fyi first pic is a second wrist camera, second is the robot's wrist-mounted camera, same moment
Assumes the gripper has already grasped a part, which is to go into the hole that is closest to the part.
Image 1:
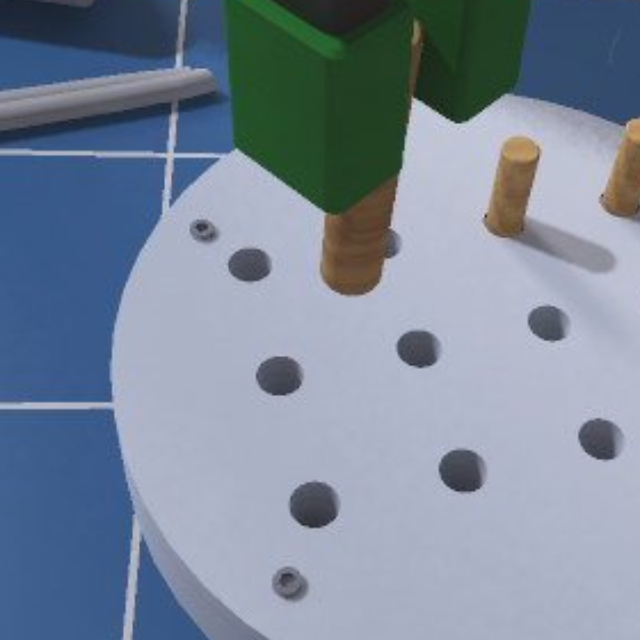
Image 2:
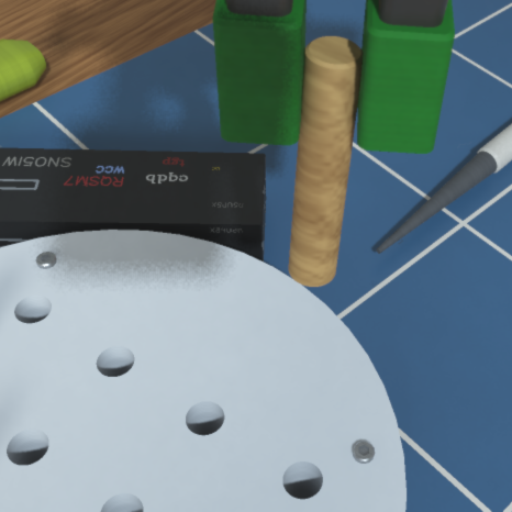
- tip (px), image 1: (350,272)
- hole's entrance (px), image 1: (314,504)
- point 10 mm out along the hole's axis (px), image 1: (316,470)
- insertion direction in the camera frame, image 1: [-0.11, 0.64, 0.76]
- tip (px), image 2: (312,271)
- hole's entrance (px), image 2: (302,480)
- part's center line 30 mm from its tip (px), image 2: (330,93)
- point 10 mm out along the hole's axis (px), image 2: (304,453)
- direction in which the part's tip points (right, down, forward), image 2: [-0.12, 0.74, 0.67]
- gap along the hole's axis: 57 mm
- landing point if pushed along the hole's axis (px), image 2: (302,465)
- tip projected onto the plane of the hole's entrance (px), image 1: (329,516)

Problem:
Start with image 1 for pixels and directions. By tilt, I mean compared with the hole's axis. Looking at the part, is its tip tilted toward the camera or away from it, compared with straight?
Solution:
away

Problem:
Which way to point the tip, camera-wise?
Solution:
Toward the camera.

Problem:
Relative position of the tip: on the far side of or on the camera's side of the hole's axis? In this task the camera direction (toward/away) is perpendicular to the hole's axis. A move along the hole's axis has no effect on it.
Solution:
camera's side

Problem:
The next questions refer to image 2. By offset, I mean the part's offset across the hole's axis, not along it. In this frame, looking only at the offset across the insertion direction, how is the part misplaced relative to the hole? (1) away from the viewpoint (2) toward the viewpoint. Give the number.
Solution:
1
